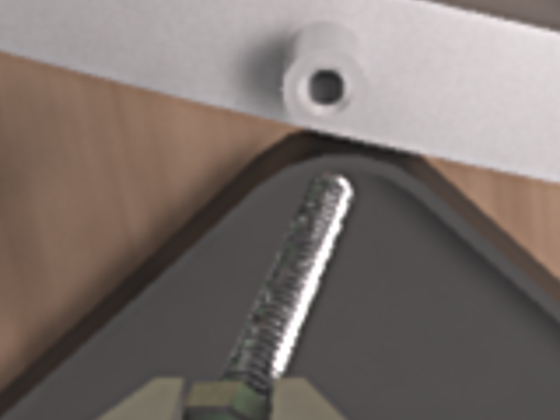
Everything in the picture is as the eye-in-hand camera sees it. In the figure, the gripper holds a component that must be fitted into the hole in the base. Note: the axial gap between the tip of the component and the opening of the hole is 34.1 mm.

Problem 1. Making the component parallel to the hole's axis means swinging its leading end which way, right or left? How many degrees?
left, 16°
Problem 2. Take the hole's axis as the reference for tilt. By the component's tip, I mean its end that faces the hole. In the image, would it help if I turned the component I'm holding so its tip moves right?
No
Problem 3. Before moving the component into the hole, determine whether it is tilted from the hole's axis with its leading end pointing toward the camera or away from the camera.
toward
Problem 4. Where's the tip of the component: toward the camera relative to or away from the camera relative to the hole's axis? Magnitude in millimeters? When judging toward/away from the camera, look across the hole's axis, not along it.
toward, 0.7 mm
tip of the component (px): (331, 190)
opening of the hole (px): (325, 90)
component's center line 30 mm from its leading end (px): (245, 390)
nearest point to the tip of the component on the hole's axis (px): (331, 195)
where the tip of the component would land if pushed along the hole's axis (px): (325, 86)
